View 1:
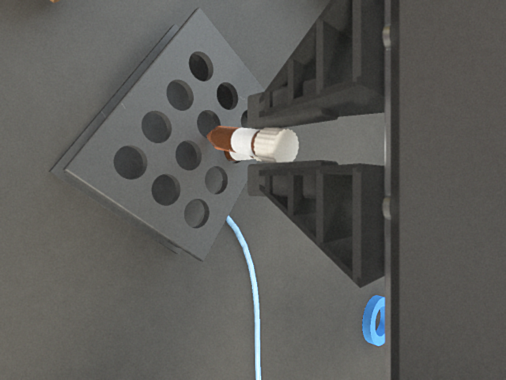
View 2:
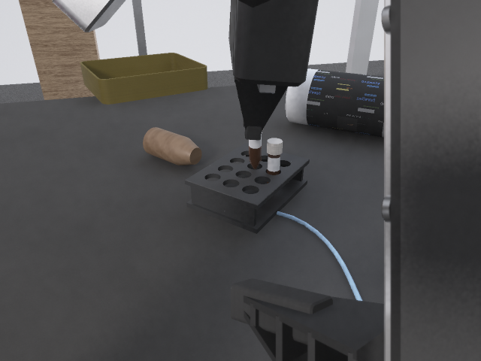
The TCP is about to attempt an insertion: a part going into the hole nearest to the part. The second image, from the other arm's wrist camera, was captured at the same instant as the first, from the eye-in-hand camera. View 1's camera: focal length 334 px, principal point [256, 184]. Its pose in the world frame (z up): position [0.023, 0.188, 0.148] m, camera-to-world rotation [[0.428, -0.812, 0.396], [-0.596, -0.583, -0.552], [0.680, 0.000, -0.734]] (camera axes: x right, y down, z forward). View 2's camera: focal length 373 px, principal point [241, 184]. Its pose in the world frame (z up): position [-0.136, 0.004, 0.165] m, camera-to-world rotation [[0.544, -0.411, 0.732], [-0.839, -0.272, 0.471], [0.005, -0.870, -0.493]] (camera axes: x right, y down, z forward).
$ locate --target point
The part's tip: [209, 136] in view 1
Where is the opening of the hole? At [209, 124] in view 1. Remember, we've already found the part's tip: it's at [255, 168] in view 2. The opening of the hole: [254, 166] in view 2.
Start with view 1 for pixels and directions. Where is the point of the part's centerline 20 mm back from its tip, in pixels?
[238, 140]
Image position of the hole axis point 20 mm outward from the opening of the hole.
[240, 117]
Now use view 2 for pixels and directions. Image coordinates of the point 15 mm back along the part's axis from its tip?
[255, 152]
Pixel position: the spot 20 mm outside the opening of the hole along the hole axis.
[255, 142]
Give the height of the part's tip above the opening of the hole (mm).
0.4
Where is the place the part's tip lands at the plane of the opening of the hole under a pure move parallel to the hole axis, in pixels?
[254, 168]
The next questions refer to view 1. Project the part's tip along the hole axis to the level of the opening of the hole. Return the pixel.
[208, 136]
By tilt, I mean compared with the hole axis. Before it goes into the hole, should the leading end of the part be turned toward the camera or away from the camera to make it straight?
toward
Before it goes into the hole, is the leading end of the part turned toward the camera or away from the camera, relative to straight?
away
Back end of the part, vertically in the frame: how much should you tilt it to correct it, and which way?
10°, up
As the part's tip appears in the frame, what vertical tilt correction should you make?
Tip tilted down
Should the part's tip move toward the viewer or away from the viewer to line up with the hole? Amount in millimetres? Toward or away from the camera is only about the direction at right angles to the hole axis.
1.6 mm away
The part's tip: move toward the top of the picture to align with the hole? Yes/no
yes
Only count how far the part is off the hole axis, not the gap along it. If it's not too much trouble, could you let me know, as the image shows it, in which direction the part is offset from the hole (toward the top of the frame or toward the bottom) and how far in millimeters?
Toward the bottom of the frame, 4.7 mm
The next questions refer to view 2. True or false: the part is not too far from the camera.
True
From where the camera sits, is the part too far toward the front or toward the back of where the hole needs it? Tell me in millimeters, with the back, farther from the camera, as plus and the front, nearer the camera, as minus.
-4.9 mm
